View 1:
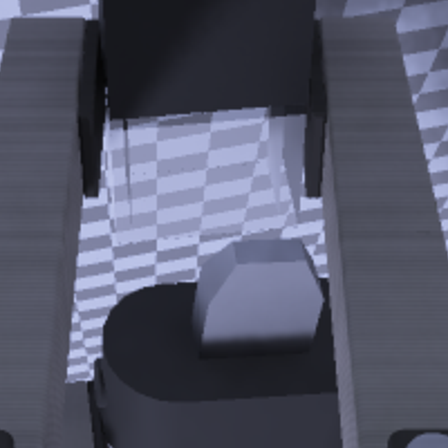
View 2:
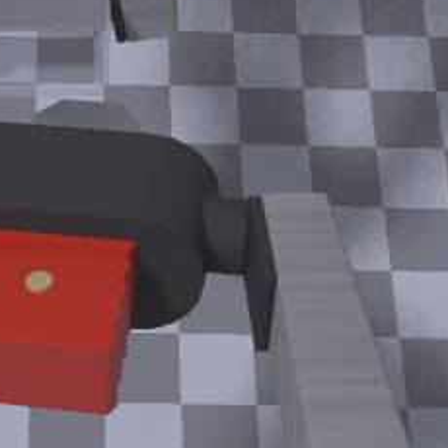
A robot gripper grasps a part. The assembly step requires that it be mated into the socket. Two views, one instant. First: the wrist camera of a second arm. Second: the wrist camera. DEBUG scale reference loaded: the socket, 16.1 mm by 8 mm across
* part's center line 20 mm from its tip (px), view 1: [246, 352]
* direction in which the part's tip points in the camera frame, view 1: [0.12, -0.72, -0.69]
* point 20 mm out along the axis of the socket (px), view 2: [28, 144]
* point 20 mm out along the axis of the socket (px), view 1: [200, 308]
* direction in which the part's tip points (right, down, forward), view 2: [0.16, -0.65, 0.74]
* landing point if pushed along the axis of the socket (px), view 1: [272, 185]
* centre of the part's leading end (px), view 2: [92, 111]
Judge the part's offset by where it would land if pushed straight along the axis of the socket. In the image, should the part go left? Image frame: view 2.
Yes
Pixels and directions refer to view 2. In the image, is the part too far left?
No
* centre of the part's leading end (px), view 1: [269, 250]
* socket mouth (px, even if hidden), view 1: [201, 197]
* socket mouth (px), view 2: [39, 63]
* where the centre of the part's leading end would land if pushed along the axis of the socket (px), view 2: [95, 67]
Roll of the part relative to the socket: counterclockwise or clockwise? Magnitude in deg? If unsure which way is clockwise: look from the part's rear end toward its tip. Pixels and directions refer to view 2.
clockwise, 1°
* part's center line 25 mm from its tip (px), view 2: [63, 227]
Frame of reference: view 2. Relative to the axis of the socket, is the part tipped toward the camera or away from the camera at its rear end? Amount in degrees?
away, 1°
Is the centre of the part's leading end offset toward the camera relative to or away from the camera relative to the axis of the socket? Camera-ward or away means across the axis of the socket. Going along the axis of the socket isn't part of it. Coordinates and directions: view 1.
away
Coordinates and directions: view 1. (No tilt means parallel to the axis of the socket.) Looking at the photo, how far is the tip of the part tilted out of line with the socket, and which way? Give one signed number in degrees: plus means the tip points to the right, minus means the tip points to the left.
6°
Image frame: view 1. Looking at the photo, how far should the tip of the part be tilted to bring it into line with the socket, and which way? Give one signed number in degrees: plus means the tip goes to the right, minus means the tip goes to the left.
-6°
